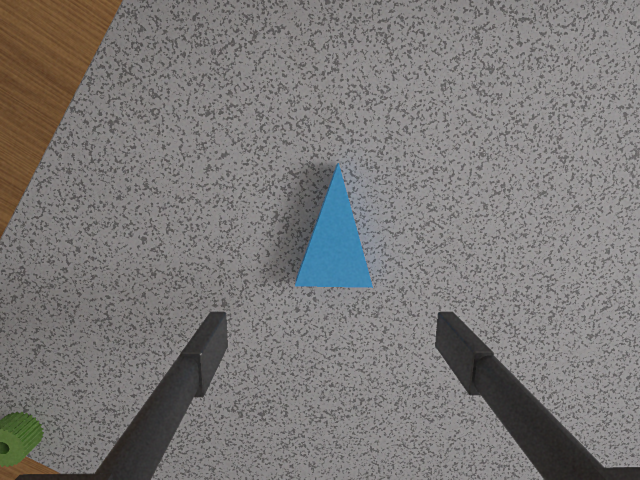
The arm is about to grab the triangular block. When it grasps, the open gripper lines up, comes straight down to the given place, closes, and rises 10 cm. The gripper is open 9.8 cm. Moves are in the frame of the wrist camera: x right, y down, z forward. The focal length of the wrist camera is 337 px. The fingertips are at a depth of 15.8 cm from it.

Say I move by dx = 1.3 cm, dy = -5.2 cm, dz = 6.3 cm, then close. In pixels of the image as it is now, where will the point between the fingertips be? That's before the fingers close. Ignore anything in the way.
[348, 225]

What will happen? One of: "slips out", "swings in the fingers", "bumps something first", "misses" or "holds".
holds
